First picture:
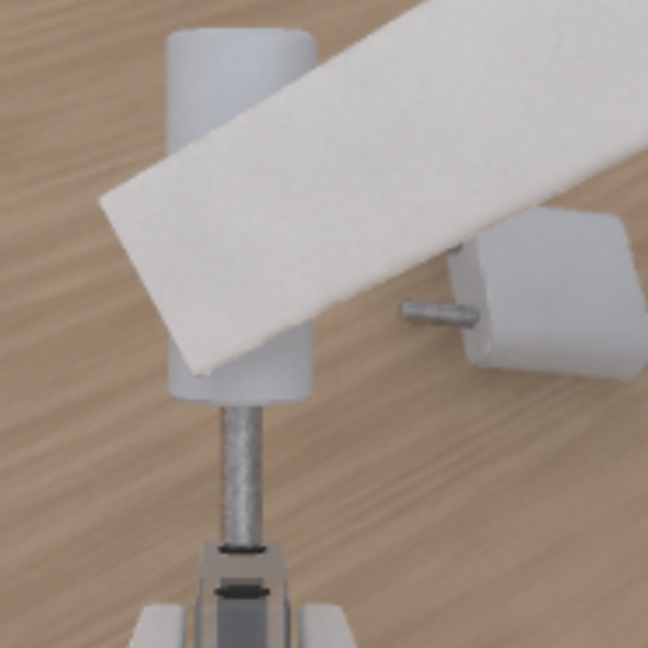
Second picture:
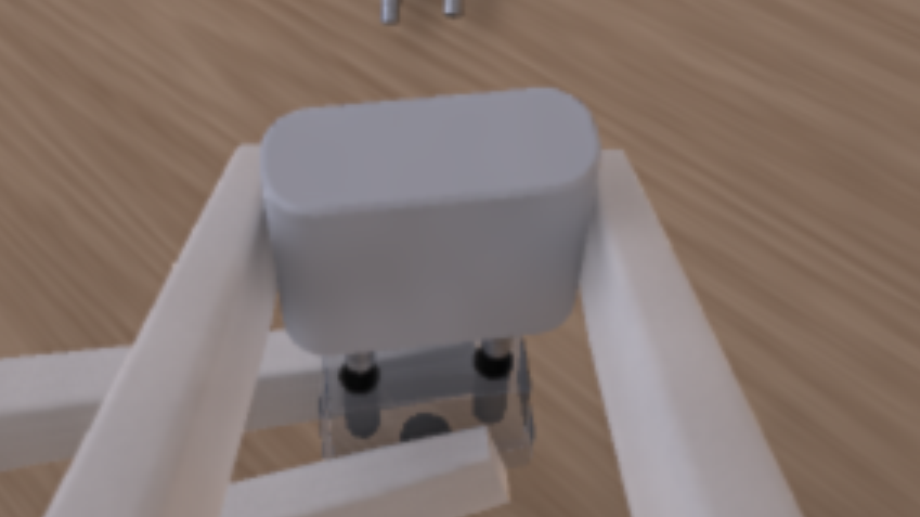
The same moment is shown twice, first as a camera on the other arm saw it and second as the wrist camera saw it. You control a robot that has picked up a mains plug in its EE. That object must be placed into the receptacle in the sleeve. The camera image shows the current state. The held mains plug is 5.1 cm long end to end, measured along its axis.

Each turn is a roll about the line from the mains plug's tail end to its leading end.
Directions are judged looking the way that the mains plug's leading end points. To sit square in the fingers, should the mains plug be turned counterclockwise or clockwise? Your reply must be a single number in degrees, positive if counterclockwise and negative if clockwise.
-7
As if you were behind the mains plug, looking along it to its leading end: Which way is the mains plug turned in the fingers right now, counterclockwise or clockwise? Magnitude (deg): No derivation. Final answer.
7° counterclockwise
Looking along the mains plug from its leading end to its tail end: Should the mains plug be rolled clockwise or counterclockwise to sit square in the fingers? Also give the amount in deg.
7° counterclockwise
